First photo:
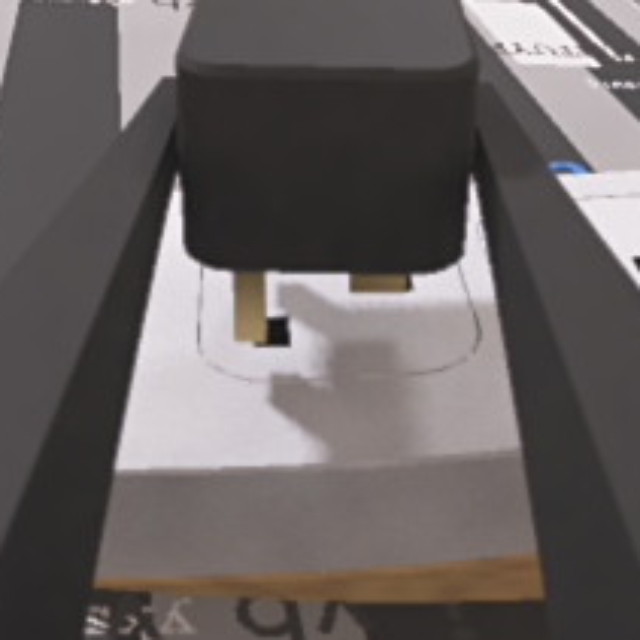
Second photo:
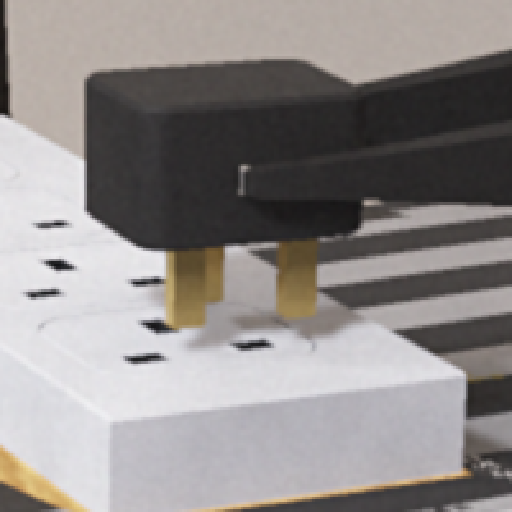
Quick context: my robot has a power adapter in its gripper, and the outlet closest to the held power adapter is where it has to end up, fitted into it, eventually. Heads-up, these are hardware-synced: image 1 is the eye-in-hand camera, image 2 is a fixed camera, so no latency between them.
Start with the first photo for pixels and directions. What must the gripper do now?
Turn the power adapter 4 deg anticlockwise, as seen from its back end. Move the power adapter 1.4 mm to the right and 8.2 mm away from the viewer. Then slide it straight in.
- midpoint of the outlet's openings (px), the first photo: [333, 286]
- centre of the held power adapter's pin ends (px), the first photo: [323, 287]
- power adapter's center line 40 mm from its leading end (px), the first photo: [328, 20]
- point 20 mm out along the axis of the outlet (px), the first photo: [332, 168]
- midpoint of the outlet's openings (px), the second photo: [176, 337]
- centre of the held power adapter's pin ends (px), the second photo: [221, 308]
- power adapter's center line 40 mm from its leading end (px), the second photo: [224, 94]
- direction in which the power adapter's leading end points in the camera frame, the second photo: [-0.02, 0.94, 0.33]
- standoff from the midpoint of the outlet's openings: 5.3 mm
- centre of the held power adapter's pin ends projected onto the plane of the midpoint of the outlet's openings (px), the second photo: [220, 335]
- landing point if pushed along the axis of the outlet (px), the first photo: [323, 317]
